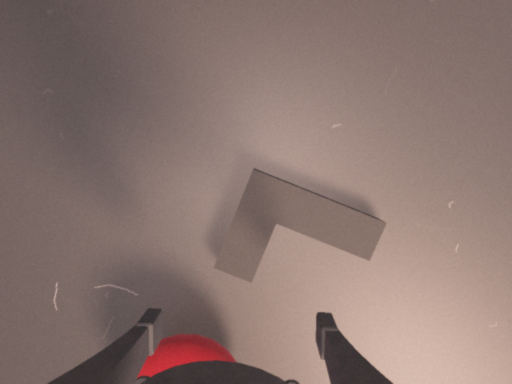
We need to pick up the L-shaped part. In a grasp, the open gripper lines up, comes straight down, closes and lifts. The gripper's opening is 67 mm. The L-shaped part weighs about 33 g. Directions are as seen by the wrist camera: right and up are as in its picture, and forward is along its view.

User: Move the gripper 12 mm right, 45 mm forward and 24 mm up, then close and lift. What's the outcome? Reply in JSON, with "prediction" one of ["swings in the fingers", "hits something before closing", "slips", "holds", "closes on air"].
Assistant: {"prediction": "hits something before closing"}

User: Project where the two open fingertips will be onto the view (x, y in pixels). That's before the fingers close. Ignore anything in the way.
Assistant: (205, 250) and (324, 253)

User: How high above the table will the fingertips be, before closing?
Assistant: 8 mm

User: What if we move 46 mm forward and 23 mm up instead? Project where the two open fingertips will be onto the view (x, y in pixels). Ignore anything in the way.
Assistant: (183, 252) and (302, 255)
